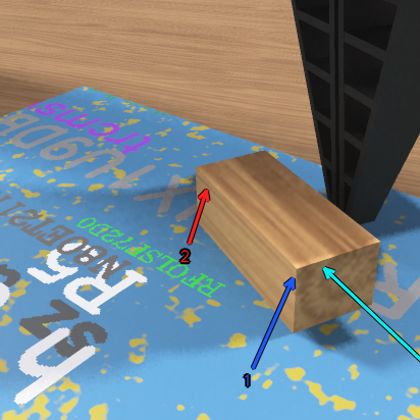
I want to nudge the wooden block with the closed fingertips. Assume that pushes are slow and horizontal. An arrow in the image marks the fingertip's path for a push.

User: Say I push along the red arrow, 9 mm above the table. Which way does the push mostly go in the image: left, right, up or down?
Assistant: up

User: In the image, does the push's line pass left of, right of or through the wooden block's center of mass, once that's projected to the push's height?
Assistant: Left of it

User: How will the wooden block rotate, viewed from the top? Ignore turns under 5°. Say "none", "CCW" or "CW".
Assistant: CW
